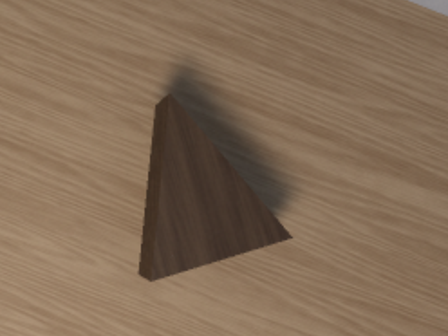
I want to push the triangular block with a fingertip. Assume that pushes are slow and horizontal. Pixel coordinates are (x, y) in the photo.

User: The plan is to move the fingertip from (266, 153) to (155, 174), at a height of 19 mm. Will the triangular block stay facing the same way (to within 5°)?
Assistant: No

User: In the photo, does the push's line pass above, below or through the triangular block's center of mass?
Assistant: Above it

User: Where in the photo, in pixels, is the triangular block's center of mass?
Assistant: (194, 204)

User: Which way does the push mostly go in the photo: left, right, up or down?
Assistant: left
